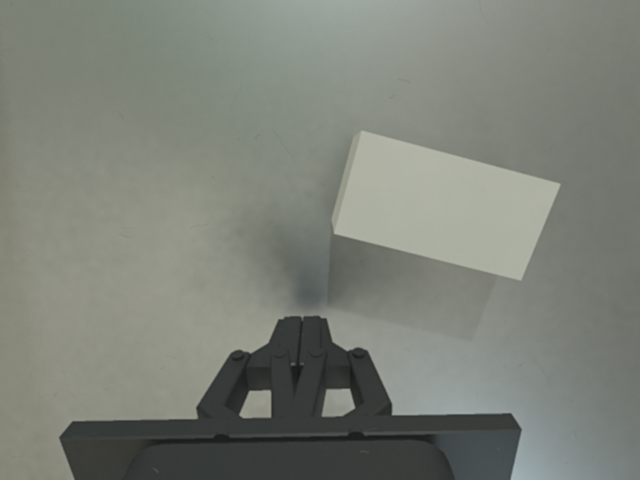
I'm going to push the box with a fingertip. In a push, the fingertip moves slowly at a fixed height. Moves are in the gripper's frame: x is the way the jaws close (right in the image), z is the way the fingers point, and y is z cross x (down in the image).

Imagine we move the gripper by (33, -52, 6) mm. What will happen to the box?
It slides, and turns clockwise by about 15° (seen from above).

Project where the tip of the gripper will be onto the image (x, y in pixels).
(379, 207)

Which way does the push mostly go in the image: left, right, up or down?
up

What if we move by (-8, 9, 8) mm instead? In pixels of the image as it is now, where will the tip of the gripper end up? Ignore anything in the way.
(287, 336)
